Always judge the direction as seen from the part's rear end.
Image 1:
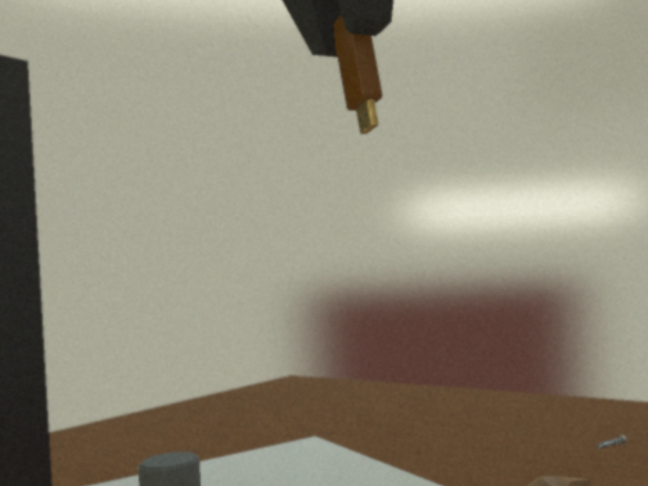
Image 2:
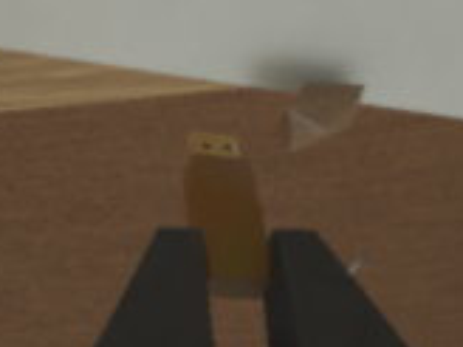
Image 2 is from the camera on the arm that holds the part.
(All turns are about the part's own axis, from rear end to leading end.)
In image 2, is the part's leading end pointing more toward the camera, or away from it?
Away
